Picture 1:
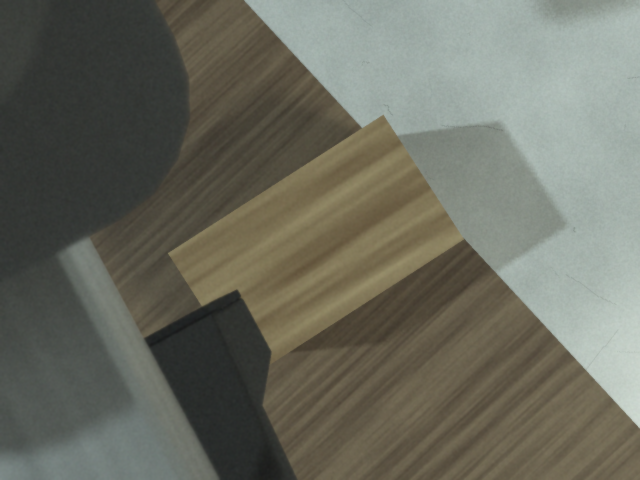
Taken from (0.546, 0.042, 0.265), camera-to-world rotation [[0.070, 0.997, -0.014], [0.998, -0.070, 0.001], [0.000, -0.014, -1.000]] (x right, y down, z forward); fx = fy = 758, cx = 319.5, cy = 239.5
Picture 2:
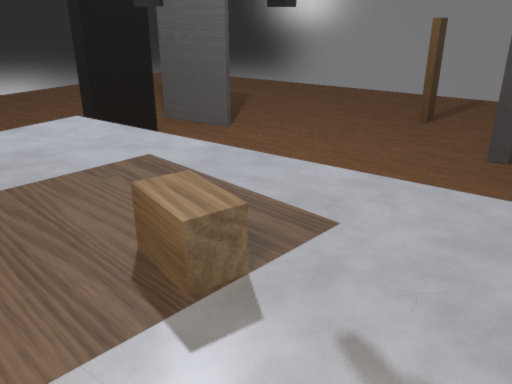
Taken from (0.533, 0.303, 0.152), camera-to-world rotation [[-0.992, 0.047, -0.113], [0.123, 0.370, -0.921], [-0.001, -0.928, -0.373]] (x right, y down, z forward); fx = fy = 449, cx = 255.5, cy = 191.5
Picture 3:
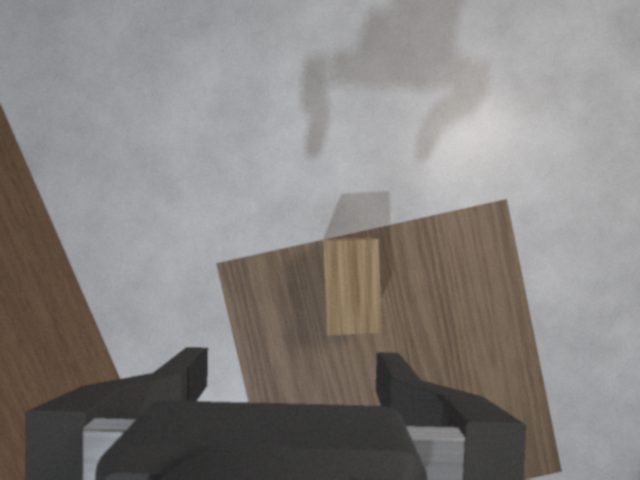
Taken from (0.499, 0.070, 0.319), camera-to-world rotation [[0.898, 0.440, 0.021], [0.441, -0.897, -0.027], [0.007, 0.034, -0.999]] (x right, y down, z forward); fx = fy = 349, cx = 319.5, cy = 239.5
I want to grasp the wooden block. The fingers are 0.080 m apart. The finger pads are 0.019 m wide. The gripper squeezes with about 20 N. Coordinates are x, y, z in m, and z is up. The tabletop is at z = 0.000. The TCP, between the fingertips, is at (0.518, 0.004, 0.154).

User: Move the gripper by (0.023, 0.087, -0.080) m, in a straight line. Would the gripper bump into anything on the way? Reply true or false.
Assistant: false

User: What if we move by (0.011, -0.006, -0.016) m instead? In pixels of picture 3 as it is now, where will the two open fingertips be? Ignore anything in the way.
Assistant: (232, 373) and (385, 378)

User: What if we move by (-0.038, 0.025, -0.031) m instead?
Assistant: (183, 276) and (326, 281)

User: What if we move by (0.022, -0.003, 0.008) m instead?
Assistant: (242, 400) and (418, 405)

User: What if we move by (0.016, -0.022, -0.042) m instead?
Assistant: (238, 382) and (371, 386)

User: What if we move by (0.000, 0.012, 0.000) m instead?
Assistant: (219, 344) and (387, 348)

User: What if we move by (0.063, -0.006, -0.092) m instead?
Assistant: (320, 361) and (427, 364)

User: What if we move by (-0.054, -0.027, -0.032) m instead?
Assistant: (119, 345) and (260, 349)

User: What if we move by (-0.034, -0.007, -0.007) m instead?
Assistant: (145, 343) and (307, 347)
